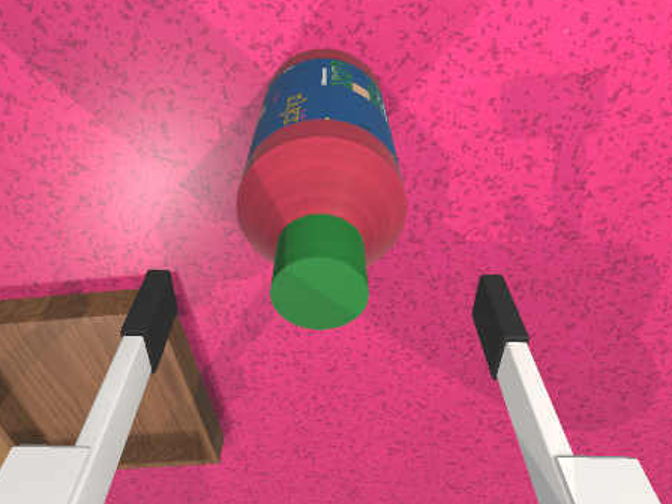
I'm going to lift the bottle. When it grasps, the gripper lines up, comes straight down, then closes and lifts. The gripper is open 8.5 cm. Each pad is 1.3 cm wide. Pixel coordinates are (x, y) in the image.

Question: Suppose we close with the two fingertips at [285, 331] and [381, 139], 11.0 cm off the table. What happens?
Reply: It's held firmly, and lifts cleanly.
